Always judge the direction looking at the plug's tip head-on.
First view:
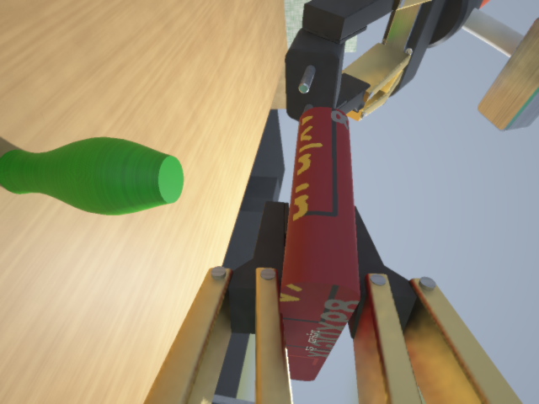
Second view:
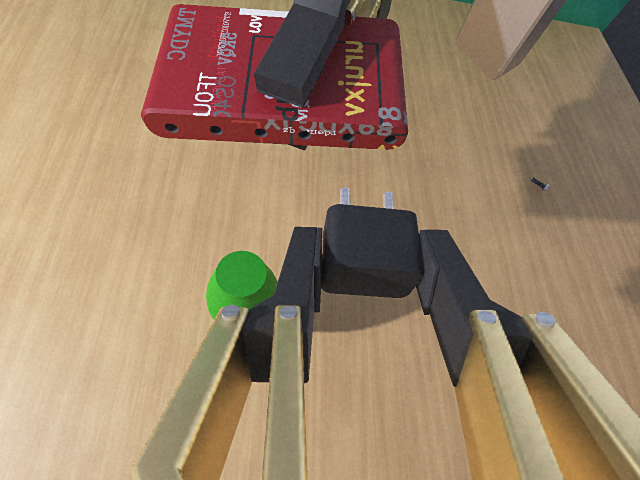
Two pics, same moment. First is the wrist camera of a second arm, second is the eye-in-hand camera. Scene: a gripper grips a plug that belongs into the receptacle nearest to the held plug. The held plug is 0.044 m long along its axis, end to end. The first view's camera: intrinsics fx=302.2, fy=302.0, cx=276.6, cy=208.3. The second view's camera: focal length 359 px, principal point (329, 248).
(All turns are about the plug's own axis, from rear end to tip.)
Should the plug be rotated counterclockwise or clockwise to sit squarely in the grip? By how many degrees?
clockwise, 7°
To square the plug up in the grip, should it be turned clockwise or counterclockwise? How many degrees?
clockwise, 7°
